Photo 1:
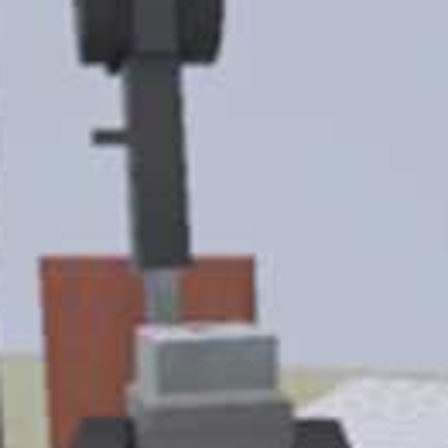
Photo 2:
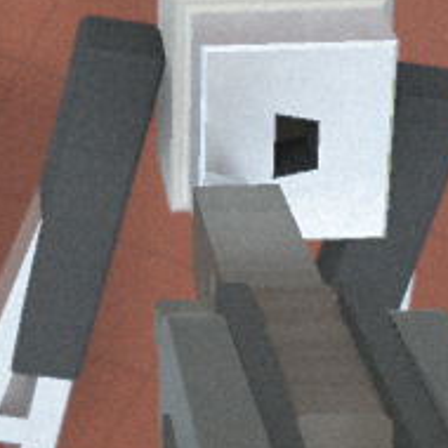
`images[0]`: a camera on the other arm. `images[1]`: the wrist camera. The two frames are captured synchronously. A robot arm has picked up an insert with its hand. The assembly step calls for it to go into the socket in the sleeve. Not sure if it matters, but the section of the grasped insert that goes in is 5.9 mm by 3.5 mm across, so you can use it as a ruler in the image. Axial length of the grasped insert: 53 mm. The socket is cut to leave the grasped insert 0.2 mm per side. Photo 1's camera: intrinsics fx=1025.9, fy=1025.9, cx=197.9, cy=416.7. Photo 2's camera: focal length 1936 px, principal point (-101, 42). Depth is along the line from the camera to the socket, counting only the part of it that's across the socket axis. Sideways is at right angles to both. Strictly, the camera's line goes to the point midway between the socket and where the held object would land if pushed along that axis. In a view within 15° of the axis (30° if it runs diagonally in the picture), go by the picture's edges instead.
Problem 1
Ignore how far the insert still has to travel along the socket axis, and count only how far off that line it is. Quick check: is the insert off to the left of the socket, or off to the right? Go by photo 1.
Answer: It's off to the left.
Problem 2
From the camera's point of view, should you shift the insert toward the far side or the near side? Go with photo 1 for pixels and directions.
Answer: The far side
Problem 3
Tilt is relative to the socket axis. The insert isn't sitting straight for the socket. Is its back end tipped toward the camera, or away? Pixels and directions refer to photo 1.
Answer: Away
